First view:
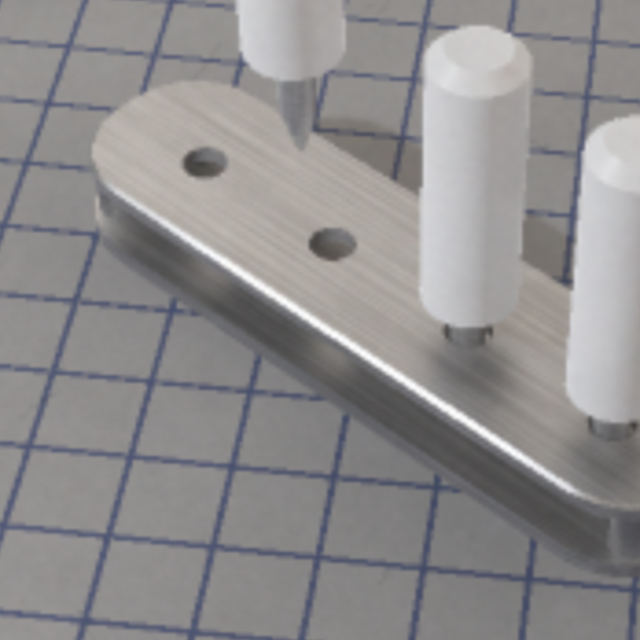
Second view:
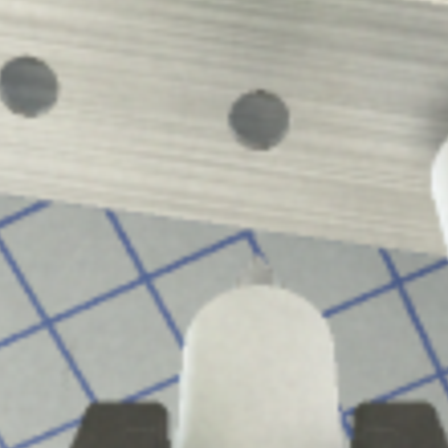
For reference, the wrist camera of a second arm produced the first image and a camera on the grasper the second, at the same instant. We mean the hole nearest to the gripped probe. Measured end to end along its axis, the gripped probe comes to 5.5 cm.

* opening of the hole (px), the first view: (332, 244)
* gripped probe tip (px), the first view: (301, 150)
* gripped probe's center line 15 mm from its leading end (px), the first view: (294, 58)
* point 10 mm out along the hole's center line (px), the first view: (331, 185)
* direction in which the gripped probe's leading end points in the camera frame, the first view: [-0.02, 0.68, 0.73]
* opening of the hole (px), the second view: (259, 120)
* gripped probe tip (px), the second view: (258, 258)
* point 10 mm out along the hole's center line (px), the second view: (259, 154)
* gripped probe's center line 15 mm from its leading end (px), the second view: (258, 340)
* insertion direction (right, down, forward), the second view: [0.00, -0.51, 0.86]
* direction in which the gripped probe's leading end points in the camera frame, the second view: [0.00, -0.56, 0.83]
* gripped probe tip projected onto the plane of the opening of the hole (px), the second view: (258, 180)
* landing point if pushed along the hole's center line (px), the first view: (304, 271)
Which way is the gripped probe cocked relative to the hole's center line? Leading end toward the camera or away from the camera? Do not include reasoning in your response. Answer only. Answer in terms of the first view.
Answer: away
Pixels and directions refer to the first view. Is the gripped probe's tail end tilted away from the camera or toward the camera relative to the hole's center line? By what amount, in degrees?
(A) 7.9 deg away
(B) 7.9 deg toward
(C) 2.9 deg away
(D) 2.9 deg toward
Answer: D
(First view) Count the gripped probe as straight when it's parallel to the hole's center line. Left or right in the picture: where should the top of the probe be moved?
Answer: Right
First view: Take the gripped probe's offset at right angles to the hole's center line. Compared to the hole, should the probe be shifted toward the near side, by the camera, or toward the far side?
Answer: Toward the far side, 4.8 mm.
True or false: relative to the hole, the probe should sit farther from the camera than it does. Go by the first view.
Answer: True
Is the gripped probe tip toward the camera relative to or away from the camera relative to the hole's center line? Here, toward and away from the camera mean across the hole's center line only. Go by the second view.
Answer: away
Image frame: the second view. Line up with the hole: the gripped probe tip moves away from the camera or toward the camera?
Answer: toward
